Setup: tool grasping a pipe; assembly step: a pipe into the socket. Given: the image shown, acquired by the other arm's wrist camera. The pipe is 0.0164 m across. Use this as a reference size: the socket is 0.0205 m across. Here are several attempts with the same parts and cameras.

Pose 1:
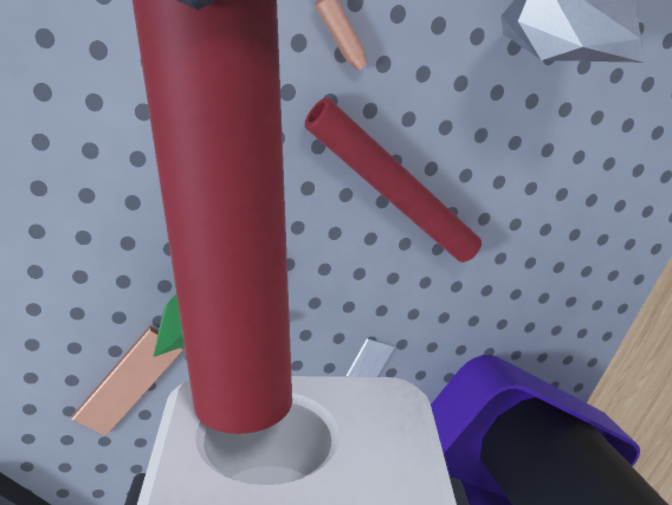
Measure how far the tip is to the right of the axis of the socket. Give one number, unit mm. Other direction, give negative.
-4

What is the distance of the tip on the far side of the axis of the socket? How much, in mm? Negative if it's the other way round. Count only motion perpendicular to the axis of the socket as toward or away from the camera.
6

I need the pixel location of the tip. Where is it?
(243,401)

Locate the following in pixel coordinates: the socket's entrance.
(267,433)

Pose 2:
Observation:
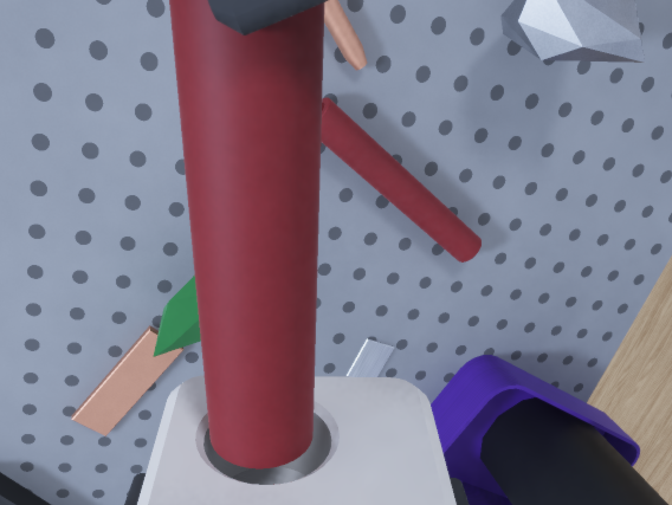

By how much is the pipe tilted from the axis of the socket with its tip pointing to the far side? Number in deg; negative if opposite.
0

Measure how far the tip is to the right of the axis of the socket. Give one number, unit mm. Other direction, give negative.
-1

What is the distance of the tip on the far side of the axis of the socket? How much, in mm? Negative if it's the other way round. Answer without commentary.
0

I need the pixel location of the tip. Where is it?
(261,432)

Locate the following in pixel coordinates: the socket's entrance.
(267,433)

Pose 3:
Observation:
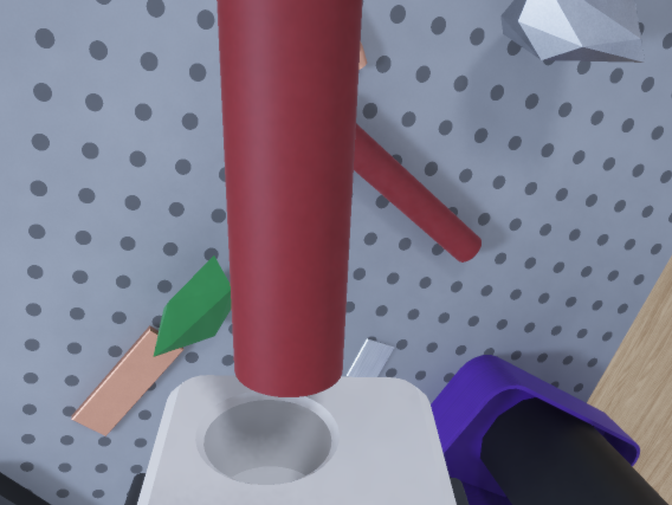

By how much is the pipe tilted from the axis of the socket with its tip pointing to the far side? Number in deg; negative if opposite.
-4

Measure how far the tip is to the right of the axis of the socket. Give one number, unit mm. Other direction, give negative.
3

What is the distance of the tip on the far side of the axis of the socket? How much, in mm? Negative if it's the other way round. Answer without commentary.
2

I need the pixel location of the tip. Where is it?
(288,367)

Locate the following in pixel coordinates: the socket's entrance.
(267,433)

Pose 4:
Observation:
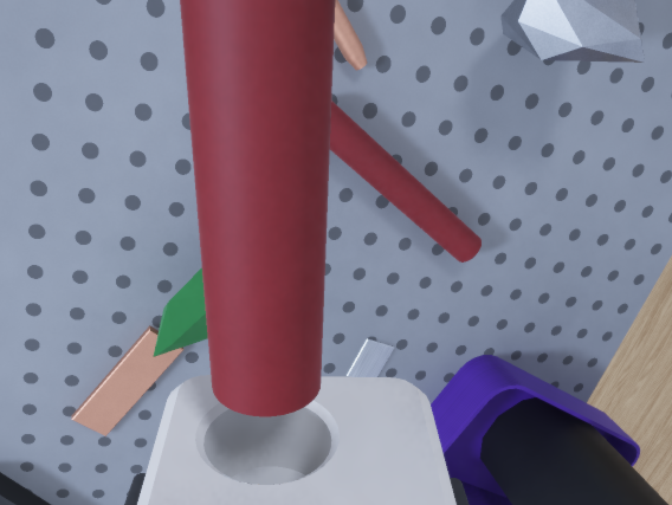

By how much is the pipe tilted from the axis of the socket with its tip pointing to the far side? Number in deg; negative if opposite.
0

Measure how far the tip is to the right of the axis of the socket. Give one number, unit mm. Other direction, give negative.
0

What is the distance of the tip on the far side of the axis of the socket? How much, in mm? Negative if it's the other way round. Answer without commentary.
0

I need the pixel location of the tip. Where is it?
(266,382)

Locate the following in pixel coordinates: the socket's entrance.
(267,433)
